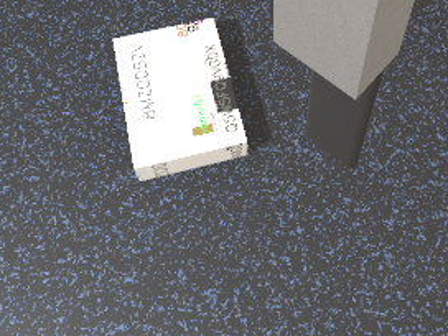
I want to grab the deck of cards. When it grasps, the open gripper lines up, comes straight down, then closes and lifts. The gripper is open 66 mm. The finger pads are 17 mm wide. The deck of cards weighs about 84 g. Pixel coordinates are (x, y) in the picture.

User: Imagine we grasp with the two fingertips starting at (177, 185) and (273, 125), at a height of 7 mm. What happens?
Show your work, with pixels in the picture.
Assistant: Way in: clear.
The fingers overlap it by 11 mm from their tips.
They meet a corner or a slope.
That's too steep for friction to hold.
Answer: It slips out as the fingers close.
